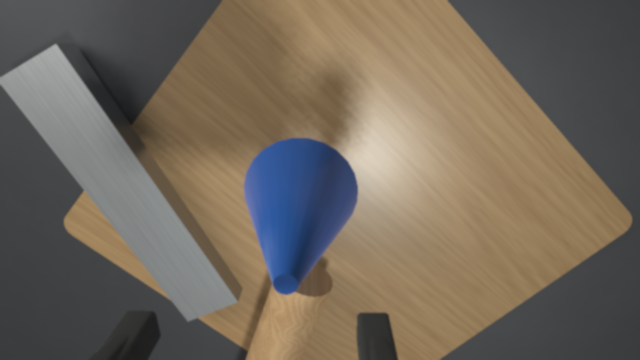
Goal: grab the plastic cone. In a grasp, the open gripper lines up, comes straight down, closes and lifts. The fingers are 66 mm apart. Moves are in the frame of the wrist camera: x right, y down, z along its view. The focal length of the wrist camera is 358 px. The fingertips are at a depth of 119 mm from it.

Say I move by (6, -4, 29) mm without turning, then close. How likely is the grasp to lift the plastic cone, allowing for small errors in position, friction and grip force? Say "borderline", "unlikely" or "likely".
borderline
